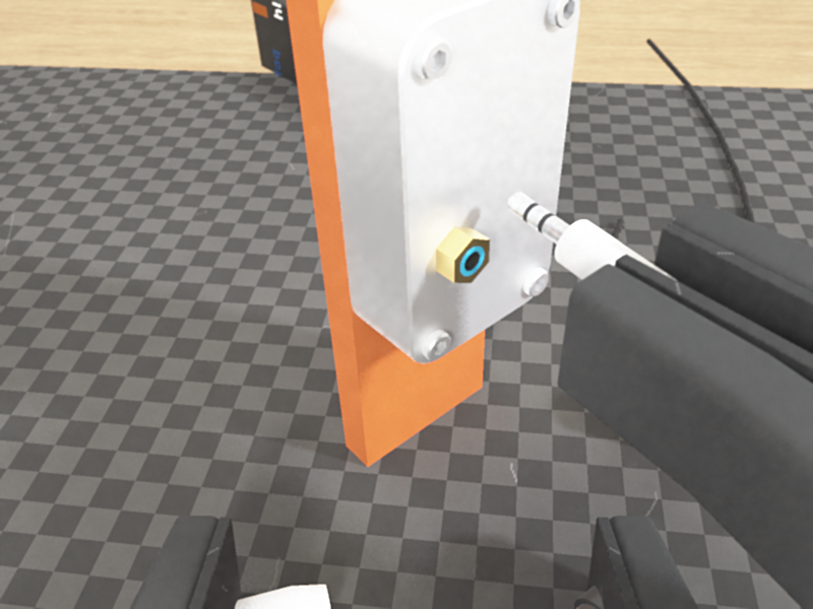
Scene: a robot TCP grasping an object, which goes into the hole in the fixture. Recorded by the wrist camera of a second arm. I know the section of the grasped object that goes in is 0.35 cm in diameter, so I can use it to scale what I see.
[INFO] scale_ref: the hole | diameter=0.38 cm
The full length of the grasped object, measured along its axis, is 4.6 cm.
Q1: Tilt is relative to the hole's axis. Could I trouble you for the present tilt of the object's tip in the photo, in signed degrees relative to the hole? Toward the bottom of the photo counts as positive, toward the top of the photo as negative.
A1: -5°
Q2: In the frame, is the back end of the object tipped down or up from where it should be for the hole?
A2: down
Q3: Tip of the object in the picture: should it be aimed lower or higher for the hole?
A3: lower
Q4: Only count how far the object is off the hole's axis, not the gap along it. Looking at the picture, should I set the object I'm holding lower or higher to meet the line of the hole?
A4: lower
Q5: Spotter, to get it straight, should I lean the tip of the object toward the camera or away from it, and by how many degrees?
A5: Toward the camera, 2°
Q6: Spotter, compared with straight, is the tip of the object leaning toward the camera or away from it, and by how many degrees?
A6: Away from the camera, 2°
